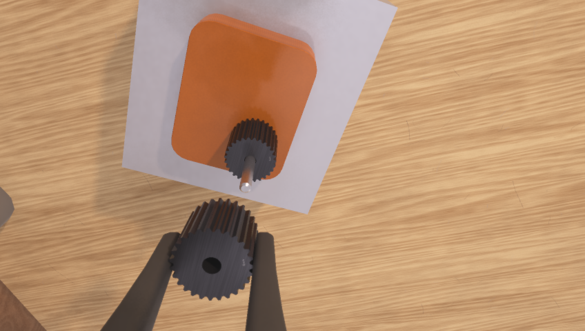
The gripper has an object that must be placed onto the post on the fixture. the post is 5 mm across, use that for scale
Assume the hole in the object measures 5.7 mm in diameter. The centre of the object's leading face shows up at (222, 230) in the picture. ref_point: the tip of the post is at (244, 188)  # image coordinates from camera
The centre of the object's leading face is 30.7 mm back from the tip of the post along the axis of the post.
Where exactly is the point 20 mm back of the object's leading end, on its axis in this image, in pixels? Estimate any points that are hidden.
(212, 262)

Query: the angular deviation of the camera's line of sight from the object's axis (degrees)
29°

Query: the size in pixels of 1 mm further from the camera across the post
1.9

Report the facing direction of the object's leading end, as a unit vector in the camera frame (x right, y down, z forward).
[-0.02, -0.32, 0.95]

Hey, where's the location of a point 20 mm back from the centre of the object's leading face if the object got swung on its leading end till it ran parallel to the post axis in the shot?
(212, 275)

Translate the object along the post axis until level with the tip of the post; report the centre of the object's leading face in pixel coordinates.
(234, 180)

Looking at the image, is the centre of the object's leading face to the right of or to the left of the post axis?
Left

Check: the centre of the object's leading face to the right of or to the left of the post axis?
Left

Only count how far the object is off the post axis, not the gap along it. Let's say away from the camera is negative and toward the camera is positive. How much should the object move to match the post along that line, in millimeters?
-2.9 mm

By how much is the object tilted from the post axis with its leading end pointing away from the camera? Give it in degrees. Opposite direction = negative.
13

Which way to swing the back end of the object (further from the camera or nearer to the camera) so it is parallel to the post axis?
Further
